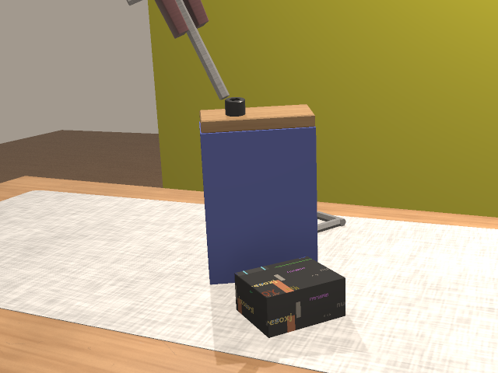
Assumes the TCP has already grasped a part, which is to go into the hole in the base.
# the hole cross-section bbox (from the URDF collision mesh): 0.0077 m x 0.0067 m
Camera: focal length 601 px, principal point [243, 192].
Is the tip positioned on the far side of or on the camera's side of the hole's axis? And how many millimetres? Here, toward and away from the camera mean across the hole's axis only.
Hard to tell from this view: probably between 9.0 mm to the camera's side and 2.0 mm to the far side. I'd look again from closer, or from another side.
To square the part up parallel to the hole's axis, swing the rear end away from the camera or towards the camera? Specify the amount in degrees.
Towards, 21.2°
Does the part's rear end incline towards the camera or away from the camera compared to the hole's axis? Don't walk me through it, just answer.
Away
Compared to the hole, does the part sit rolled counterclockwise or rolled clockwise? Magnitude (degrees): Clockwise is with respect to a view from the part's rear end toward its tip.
Can't tell exactly from this view: somewhere between 21.0° clockwise and 21.0° counterclockwise. A closer look or another angle would help.
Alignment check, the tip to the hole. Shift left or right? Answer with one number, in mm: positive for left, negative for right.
-6.3
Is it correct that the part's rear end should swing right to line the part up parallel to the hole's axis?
Yes
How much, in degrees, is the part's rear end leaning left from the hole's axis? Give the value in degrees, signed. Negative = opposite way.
24.1
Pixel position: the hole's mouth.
[234, 99]
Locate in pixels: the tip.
[224, 97]
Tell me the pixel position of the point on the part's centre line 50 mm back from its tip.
[189, 26]
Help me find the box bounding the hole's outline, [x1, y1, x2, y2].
[229, 98, 240, 100]
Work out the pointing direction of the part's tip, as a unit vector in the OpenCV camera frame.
[0.45, 0.89, 0.04]
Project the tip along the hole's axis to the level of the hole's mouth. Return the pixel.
[225, 100]
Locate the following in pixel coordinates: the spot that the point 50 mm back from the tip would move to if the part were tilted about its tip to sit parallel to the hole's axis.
[221, 16]
